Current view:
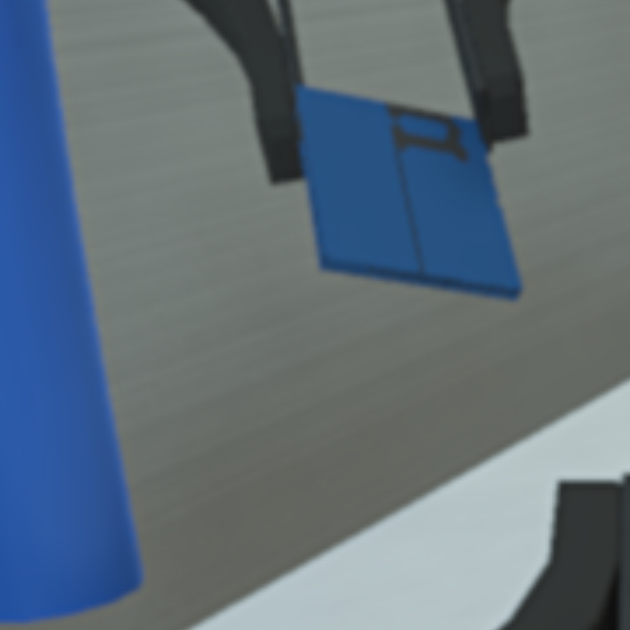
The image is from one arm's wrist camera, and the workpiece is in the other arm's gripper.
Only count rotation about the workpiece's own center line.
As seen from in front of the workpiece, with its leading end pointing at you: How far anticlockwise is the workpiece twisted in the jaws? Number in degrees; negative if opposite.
-26

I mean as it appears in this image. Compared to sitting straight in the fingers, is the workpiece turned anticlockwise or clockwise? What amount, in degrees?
clockwise, 26 degrees

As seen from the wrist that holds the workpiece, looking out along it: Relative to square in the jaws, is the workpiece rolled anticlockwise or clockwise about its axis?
anticlockwise
